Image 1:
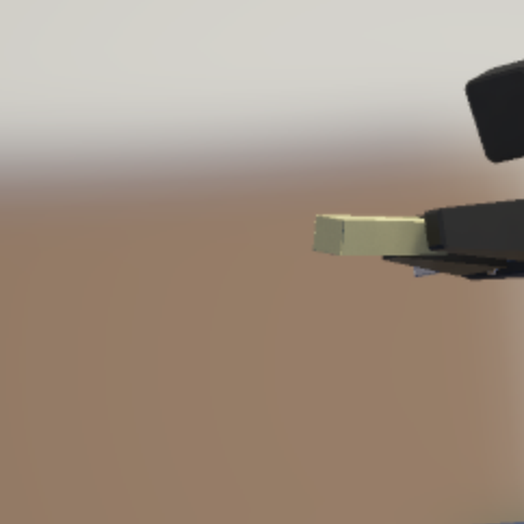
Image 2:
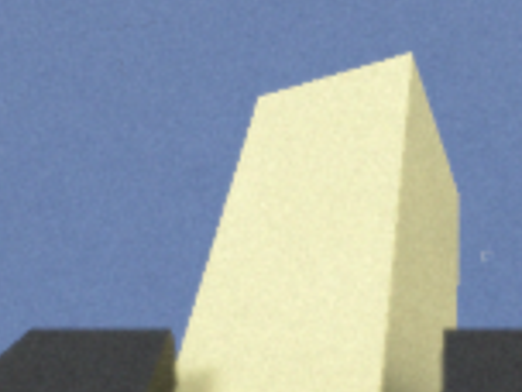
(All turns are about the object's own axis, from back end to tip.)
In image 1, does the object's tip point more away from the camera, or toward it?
toward

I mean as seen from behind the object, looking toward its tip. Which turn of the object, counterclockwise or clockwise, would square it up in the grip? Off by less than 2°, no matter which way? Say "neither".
clockwise

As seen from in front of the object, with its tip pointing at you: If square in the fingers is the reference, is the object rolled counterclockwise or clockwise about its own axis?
clockwise
